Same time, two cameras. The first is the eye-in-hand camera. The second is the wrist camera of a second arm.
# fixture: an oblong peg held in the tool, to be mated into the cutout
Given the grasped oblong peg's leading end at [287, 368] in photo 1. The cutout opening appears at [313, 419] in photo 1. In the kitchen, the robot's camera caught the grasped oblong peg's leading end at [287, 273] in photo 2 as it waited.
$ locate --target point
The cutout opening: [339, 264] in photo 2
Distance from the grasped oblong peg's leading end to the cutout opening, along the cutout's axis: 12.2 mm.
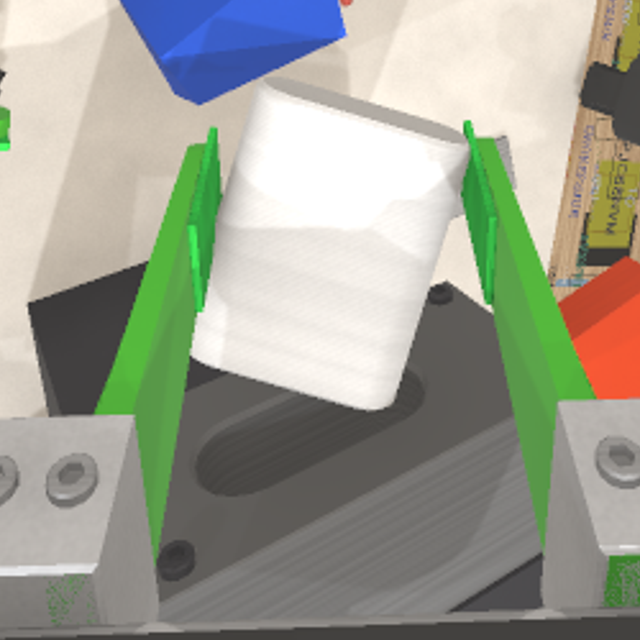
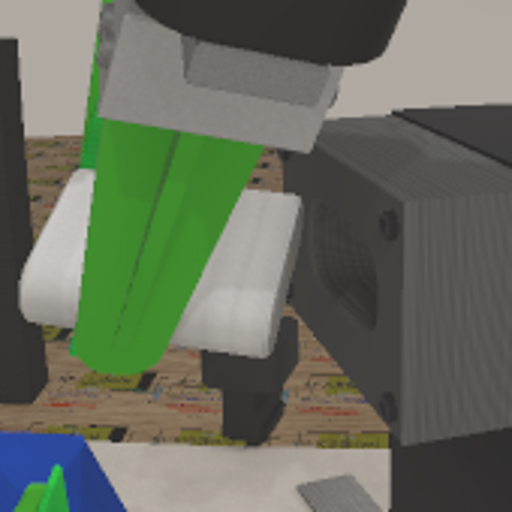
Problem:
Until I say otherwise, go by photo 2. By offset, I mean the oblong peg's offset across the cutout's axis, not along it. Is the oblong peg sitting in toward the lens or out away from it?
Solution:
in

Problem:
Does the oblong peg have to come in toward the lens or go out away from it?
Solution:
out

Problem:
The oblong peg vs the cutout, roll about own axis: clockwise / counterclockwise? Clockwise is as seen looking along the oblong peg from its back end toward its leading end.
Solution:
Clockwise

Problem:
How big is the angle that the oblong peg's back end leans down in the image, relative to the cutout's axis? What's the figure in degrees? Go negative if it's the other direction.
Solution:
-14

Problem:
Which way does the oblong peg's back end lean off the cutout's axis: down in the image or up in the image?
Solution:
Up

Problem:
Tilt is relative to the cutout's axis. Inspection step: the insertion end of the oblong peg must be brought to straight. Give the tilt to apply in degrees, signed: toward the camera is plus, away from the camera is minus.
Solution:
-21°

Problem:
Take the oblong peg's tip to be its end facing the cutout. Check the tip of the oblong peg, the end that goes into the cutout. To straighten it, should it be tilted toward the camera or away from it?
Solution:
Away from it

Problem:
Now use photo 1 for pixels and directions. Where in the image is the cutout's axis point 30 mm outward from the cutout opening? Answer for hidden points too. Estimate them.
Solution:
[290, 269]

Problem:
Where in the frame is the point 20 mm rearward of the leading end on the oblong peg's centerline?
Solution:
[318, 265]

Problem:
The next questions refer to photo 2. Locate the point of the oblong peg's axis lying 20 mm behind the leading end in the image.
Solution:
[190, 260]

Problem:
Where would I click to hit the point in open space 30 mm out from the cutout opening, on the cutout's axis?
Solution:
[196, 279]

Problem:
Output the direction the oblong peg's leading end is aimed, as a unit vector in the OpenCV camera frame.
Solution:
[0.99, 0.13, -0.08]

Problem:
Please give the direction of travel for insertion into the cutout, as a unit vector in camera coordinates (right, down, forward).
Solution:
[0.96, -0.10, 0.28]

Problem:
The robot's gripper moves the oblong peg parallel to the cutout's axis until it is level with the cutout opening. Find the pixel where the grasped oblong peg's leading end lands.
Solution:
[345, 267]

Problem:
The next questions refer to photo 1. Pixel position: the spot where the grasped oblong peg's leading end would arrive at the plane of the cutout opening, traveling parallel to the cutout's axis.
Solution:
[296, 428]

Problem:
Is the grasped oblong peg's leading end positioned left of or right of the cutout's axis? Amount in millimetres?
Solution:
3 mm left

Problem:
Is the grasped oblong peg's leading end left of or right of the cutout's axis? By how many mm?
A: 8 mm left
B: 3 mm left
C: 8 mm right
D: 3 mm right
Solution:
B
